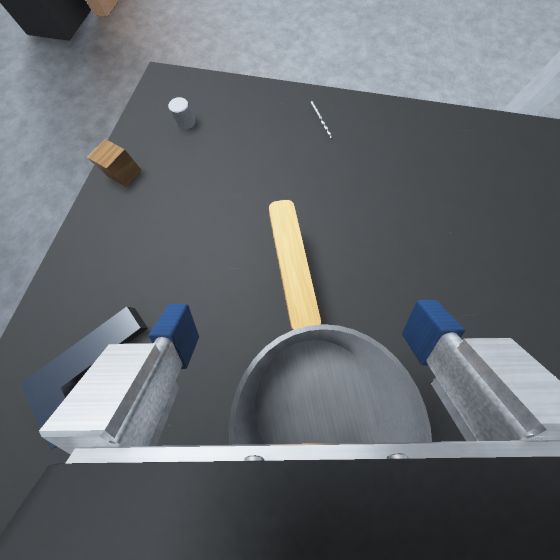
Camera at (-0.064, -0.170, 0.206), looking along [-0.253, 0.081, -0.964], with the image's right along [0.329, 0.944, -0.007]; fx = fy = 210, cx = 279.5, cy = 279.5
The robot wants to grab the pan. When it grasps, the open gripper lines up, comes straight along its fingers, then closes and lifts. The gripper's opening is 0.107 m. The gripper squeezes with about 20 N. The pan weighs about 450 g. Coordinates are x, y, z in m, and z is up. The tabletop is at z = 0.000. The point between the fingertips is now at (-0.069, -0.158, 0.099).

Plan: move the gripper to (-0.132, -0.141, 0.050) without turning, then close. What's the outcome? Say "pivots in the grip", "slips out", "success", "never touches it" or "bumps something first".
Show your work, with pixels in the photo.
Open fingertips: (221, 244) and (354, 242)
Their height above the table: 0.050 m
Way in: clear.
The fingers overlap it by 0.008 m from their tips.
Width at the pads: 0.023 m
Once gripped, the pads press on it about 15° from head-on.
Weight: about 450 g
Center of mass: (318, 399)
That's more twist than the pads can resist.
Answer: pivots in the grip
